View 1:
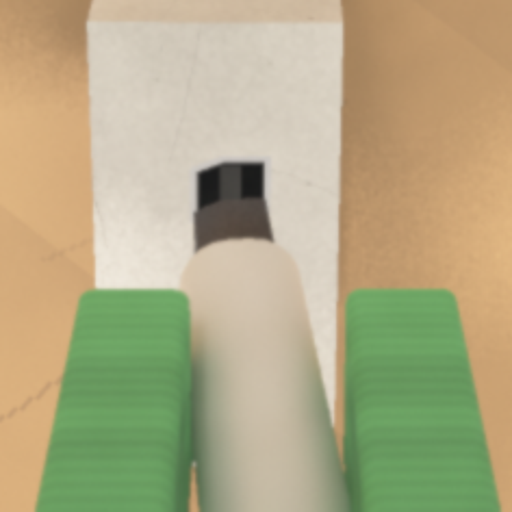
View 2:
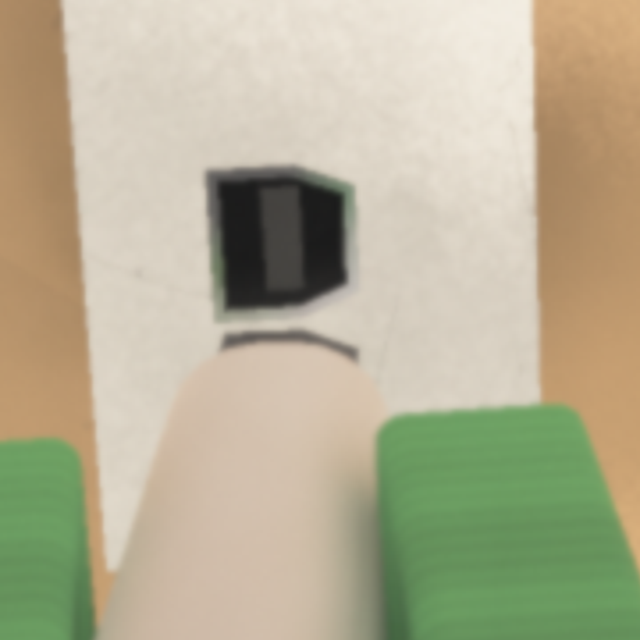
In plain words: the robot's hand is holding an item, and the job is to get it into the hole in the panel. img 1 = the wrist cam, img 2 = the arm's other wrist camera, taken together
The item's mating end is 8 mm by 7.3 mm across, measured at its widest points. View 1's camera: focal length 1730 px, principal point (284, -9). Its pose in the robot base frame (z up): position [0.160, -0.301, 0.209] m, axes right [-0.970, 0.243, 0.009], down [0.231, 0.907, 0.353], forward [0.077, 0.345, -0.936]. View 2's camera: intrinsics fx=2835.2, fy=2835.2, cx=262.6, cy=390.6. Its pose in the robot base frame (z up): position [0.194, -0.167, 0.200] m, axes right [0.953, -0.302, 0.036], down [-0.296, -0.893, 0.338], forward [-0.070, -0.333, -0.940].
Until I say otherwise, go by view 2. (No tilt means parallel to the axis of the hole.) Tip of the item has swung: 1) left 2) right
2
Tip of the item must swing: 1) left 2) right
1
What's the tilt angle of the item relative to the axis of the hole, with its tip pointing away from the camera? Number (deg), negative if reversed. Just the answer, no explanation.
3
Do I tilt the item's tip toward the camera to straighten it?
Yes.
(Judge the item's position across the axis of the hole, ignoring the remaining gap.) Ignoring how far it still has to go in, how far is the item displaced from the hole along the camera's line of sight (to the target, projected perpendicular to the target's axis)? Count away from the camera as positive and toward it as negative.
+4.0 mm
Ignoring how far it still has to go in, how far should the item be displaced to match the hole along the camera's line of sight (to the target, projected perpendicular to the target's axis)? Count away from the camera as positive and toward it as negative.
-4.0 mm
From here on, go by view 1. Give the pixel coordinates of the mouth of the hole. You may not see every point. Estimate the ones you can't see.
(230, 195)
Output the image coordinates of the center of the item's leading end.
(229, 233)
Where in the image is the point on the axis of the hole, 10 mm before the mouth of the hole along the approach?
(228, 239)
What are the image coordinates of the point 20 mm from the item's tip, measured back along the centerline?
(247, 347)
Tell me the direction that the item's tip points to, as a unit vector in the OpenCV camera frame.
[-0.11, -0.39, 0.91]
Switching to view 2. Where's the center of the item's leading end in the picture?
(295, 398)
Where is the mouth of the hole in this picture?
(283, 242)
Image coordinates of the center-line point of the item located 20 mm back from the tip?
(271, 524)
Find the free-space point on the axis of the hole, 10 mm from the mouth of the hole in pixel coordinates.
(291, 293)
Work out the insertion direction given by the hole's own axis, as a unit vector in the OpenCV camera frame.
[-0.04, -0.34, 0.94]
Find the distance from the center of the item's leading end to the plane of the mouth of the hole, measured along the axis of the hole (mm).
16.1
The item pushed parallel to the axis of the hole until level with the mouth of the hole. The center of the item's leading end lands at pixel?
(282, 307)
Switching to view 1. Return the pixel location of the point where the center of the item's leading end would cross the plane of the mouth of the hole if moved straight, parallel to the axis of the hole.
(232, 162)
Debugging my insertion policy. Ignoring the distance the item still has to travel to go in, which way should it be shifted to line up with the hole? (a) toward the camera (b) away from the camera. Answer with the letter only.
b
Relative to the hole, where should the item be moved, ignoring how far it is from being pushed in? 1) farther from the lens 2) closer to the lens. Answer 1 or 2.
1
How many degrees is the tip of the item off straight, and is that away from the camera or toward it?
2°, toward the camera
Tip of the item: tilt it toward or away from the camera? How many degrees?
Away, 2°
